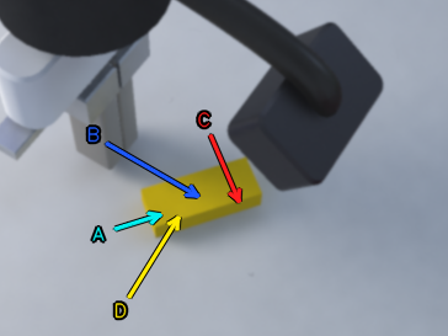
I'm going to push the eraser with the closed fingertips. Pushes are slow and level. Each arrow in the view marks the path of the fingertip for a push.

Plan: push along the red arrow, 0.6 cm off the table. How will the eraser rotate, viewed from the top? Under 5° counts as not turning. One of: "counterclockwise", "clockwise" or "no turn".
clockwise
